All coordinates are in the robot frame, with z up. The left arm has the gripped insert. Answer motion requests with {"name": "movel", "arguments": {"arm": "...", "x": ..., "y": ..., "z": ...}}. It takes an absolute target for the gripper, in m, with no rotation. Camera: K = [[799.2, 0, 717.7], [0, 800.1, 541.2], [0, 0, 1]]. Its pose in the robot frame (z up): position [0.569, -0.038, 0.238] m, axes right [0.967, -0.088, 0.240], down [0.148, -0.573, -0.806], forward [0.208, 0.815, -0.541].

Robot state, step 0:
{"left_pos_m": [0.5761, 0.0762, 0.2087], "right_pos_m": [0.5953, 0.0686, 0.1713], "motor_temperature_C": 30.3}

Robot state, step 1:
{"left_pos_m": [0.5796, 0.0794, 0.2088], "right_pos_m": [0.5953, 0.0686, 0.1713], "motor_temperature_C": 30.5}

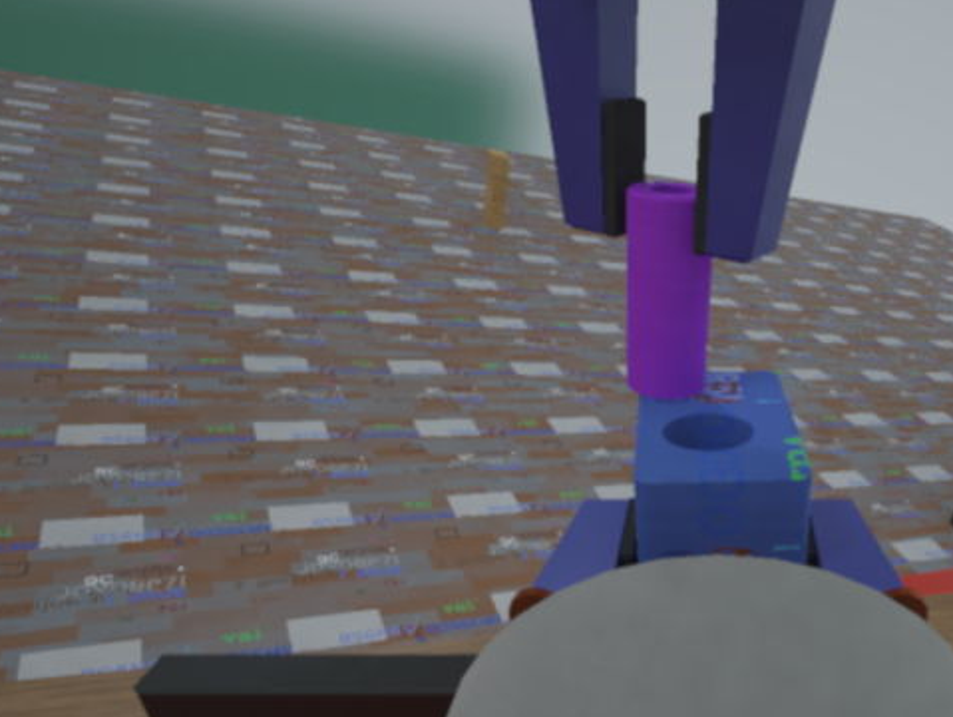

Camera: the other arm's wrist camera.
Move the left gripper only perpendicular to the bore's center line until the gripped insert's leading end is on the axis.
{"name": "movel", "arguments": {"arm": "left", "x": 0.5845, "y": 0.0616, "z": 0.2111}}
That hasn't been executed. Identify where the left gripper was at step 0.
[0.5761, 0.0762, 0.2087]
